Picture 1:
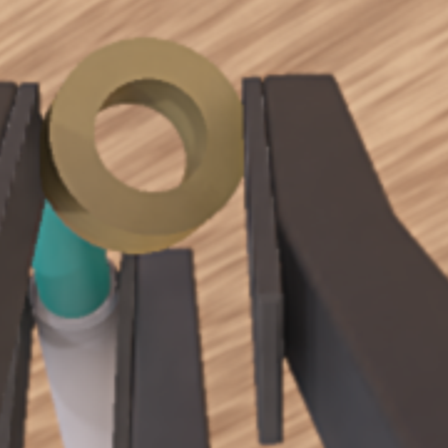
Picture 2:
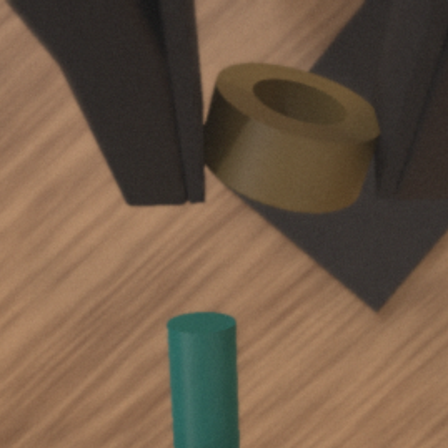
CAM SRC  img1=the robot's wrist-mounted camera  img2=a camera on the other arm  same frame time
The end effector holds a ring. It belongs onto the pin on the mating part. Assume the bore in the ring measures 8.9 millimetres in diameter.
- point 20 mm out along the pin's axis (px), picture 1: (31, 50)
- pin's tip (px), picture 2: (201, 322)
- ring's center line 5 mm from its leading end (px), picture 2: (294, 121)
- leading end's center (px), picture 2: (279, 170)

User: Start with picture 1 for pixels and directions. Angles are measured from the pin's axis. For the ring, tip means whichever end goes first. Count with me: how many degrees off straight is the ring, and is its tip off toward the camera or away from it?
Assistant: 18 degrees, away from the camera.

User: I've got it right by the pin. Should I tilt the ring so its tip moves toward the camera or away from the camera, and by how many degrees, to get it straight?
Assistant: Tip toward the camera, 18°

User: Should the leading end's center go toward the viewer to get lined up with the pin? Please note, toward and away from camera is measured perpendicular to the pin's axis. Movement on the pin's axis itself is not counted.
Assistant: no

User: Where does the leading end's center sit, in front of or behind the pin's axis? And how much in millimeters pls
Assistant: 10.3 mm in front
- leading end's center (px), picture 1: (131, 157)

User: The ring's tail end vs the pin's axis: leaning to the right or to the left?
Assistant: right

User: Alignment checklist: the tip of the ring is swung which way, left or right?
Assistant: left
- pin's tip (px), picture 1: (54, 173)
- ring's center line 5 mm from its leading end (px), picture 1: (145, 141)
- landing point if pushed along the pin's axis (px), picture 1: (142, 260)
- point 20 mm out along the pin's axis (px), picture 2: (193, 133)
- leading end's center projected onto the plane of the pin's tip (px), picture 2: (281, 348)

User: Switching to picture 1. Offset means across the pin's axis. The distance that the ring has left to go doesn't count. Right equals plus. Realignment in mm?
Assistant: -6.8 mm

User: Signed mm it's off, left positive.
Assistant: -6.8 mm
